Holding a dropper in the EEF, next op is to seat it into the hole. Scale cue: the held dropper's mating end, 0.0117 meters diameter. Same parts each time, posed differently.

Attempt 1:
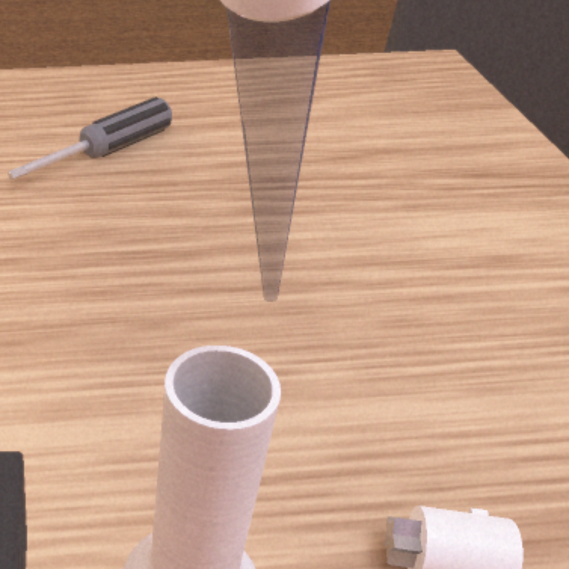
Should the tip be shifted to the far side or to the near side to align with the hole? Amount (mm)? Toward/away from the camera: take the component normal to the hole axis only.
11.3 mm to the near side
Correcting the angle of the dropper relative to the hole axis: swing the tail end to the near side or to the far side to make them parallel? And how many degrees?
12° to the far side
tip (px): (270, 296)
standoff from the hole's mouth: 11.5 mm

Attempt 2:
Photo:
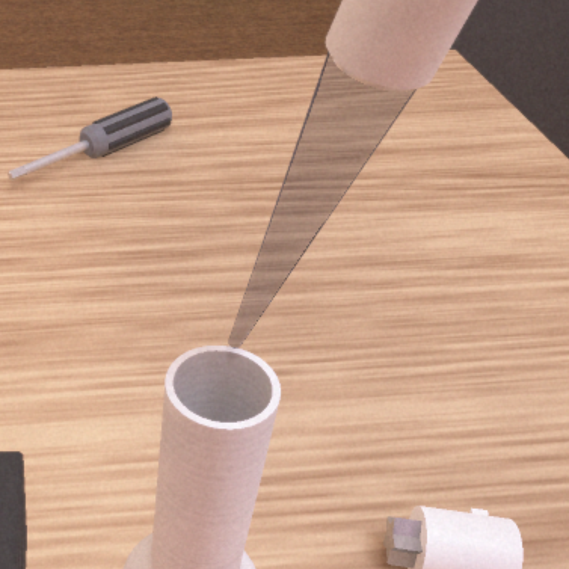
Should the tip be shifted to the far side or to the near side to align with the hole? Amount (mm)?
7.8 mm to the near side
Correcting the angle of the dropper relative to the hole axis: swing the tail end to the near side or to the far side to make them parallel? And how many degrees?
5° to the far side
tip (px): (234, 343)
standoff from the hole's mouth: 2.7 mm

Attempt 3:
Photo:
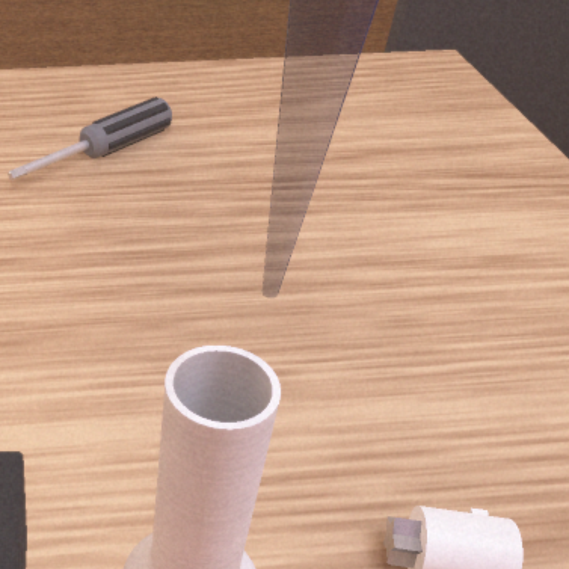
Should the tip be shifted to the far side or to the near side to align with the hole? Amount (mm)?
1.2 mm to the far side
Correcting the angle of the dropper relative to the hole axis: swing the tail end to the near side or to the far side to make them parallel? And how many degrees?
2° to the near side
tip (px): (269, 293)
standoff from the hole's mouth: 22.3 mm

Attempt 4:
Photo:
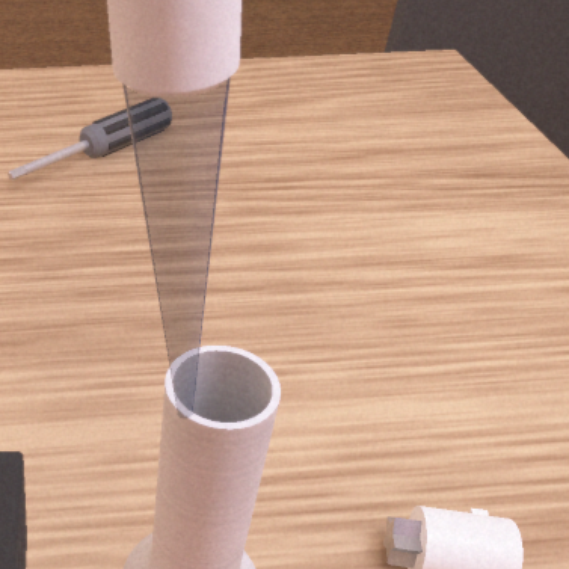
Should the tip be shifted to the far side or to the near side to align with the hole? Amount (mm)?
12.2 mm to the far side
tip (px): (184, 413)
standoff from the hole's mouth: 5.3 mm

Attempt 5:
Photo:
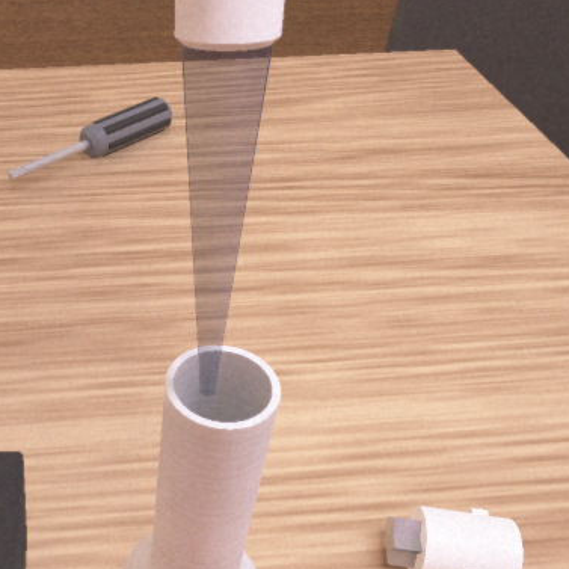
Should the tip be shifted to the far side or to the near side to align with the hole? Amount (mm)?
4.6 mm to the far side
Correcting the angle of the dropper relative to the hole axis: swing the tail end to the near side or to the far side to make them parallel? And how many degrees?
12° to the near side
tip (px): (207, 392)
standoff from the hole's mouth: 2.4 mm

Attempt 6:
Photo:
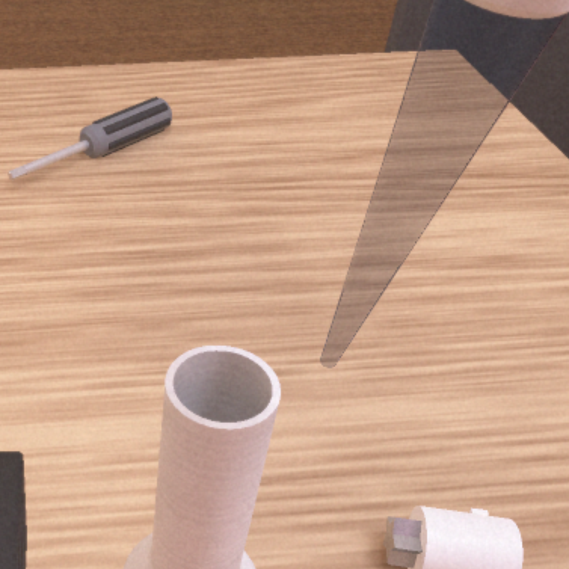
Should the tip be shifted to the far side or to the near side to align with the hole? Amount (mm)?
6.3 mm to the far side
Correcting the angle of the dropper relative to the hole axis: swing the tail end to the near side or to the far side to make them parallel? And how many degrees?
4° to the far side
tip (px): (327, 361)
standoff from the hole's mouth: 16.1 mm

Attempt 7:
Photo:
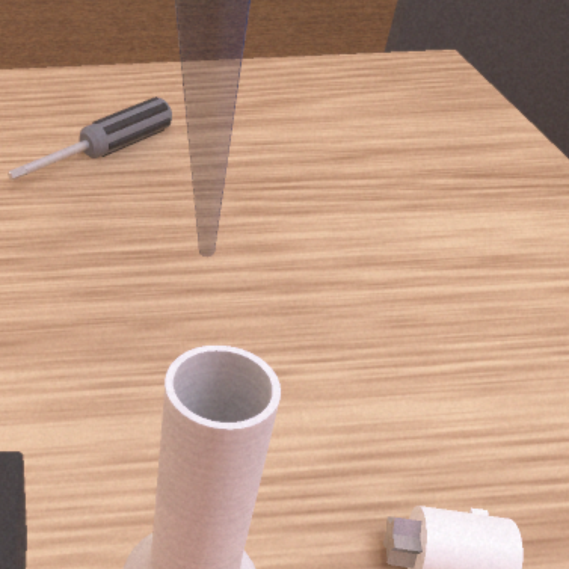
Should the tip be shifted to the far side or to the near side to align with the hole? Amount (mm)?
2.6 mm to the near side
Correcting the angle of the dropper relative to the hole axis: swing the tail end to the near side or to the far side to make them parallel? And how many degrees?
2° to the far side
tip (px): (206, 252)
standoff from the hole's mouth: 25.5 mm

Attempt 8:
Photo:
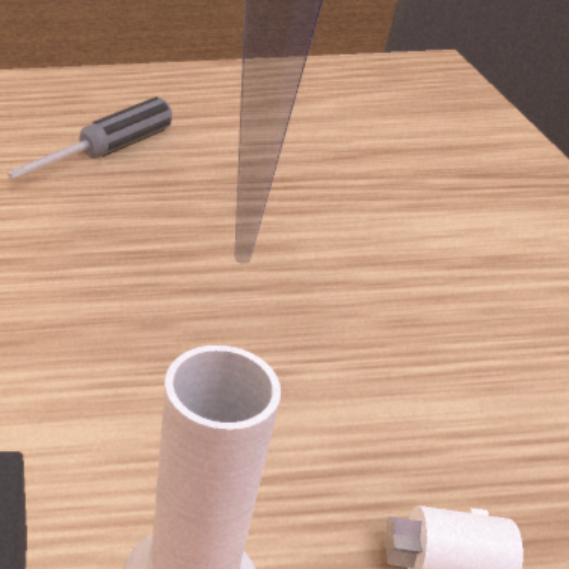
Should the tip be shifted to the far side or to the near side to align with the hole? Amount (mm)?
0.0 mm
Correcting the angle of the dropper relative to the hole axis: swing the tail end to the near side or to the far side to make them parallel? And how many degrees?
0°
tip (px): (242, 258)
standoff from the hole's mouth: 26.9 mm
